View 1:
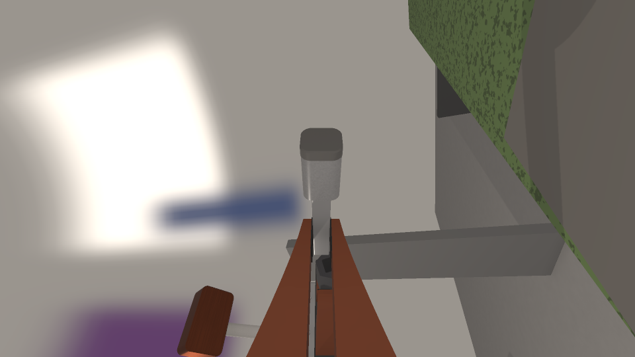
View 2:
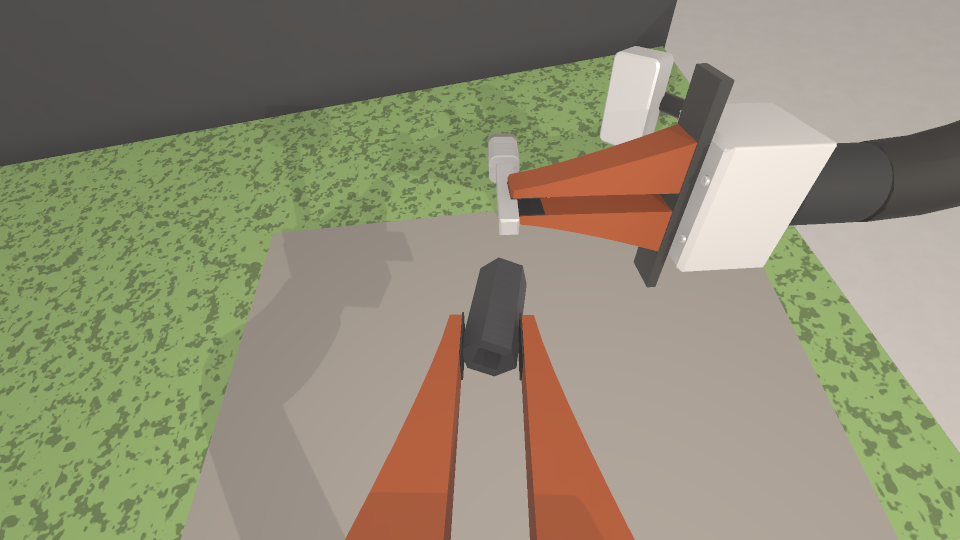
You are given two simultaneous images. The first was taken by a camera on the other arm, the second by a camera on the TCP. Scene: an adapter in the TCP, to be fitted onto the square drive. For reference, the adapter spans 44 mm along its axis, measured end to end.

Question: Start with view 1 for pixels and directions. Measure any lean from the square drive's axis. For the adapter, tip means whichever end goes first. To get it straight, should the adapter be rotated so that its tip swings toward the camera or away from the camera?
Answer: Away from the camera
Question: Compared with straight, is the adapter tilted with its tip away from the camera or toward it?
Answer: It's tilted with its tip toward the camera.
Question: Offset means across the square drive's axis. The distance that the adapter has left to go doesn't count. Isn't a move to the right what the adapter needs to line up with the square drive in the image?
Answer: No
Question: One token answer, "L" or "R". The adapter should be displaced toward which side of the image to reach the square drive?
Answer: L
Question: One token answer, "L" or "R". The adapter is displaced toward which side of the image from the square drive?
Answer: R
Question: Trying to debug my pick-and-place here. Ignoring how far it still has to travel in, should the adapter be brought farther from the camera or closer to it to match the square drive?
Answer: Closer
